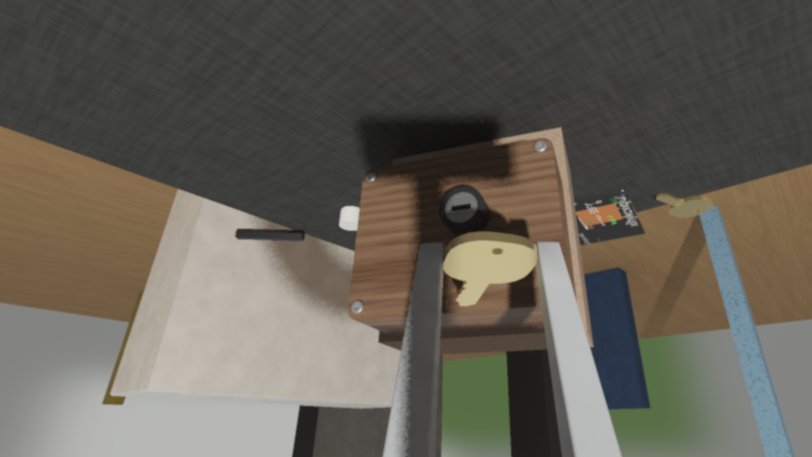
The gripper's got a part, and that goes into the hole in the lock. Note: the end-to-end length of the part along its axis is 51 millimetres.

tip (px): [462, 303]
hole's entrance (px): [461, 207]
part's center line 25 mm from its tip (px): [479, 275]
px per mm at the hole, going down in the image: 2.1
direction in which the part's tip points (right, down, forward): [-0.21, 0.55, 0.81]
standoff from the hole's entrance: 0.26 cm
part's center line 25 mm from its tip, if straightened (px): [439, 284]
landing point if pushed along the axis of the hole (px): [464, 305]
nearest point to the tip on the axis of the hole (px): [459, 204]
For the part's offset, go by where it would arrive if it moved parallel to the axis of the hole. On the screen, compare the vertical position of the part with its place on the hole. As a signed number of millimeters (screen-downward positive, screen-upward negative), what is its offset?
+42.0 mm
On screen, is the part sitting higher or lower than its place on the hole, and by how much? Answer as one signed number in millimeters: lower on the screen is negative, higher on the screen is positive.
-42.0 mm
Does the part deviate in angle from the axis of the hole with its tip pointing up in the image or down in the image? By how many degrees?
7 degrees down
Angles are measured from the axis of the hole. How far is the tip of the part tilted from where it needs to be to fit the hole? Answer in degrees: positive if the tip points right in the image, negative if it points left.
-31°
